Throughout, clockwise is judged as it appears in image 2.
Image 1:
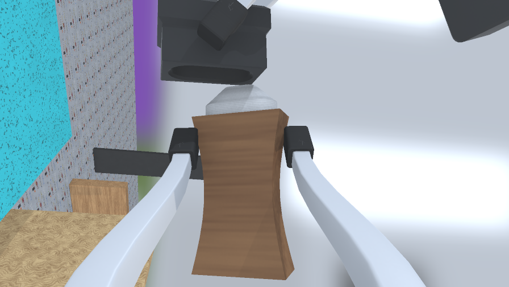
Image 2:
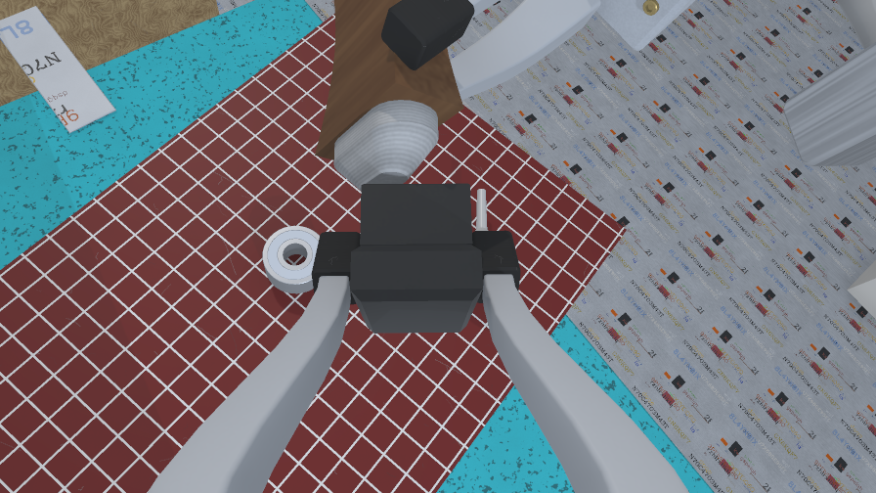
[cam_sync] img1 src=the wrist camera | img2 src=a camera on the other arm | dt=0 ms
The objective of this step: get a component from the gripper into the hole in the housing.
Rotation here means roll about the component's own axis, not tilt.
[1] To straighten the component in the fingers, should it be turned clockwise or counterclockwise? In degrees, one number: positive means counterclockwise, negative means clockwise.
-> 19
